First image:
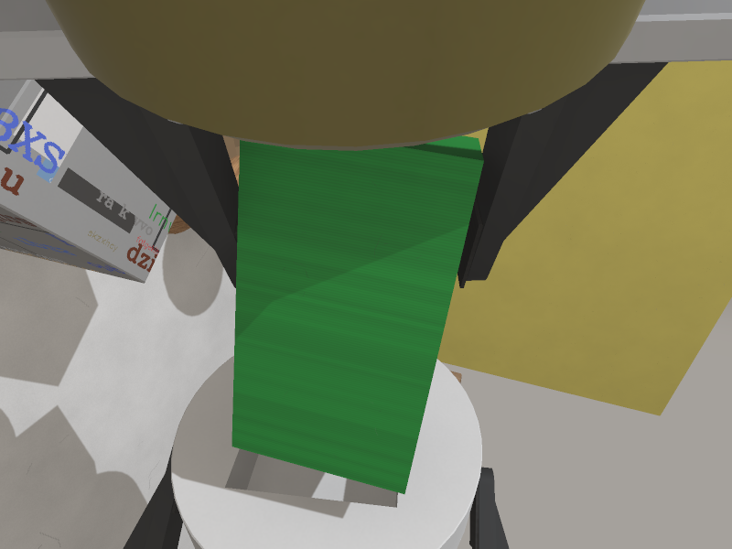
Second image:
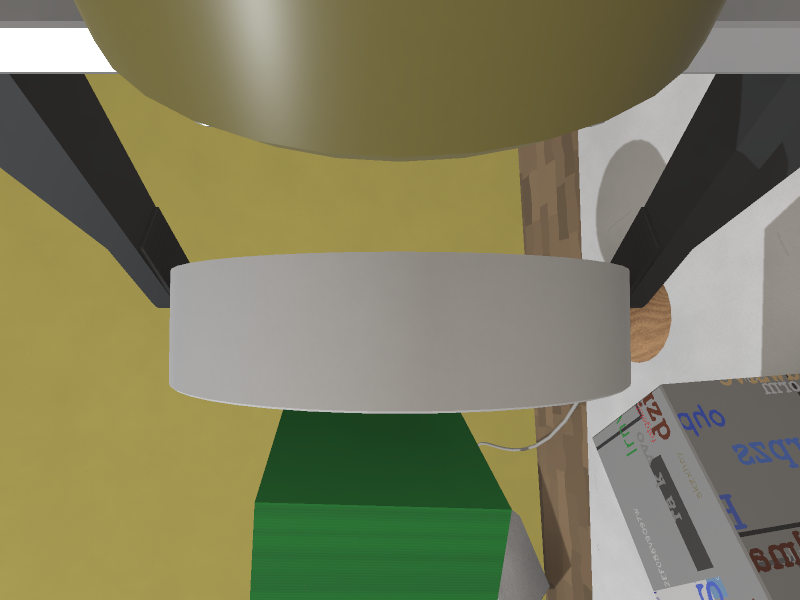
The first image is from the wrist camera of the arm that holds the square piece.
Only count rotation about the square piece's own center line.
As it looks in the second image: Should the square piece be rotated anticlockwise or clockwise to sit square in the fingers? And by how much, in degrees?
clockwise, 13.3 degrees
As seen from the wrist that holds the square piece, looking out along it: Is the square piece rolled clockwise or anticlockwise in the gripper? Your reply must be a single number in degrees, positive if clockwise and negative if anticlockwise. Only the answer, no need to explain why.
13.3
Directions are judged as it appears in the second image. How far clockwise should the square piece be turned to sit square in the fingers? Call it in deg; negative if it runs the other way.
13.3
